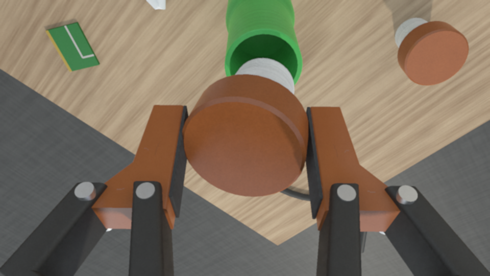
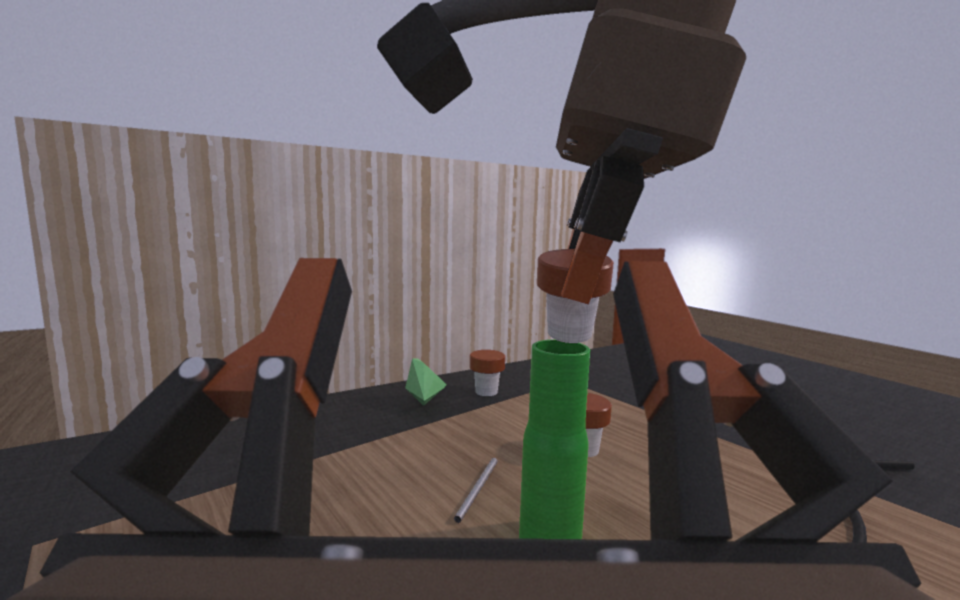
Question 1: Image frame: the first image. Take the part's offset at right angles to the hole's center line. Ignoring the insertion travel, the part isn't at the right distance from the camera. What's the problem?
It's too far from the camera.
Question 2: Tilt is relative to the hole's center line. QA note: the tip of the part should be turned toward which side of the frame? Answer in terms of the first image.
Left
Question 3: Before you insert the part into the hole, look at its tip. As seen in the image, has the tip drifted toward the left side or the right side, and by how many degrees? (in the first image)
The right side, 11 degrees
